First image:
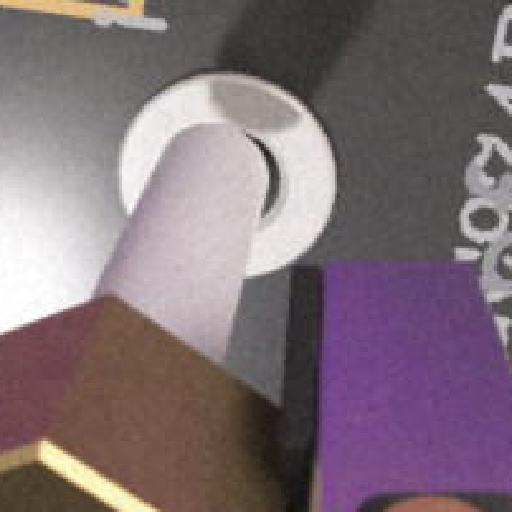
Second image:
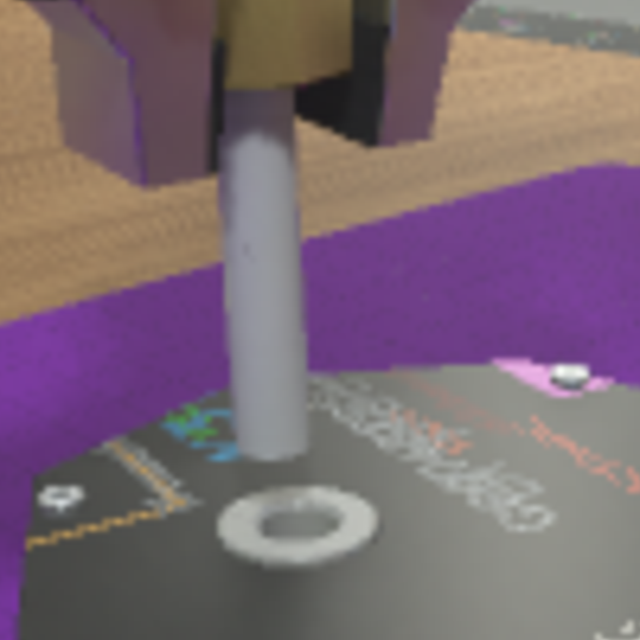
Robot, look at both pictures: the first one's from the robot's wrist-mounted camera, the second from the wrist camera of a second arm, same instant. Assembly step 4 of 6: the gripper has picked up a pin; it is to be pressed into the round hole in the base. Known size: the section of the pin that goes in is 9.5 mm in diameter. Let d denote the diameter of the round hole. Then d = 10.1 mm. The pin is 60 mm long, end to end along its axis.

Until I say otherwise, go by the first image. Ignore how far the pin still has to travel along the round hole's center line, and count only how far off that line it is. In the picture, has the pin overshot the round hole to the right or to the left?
It has overshot to the left.

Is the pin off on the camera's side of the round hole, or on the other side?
the camera's side

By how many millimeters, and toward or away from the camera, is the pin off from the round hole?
4 mm toward the camera.

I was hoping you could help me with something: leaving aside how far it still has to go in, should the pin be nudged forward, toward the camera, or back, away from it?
back
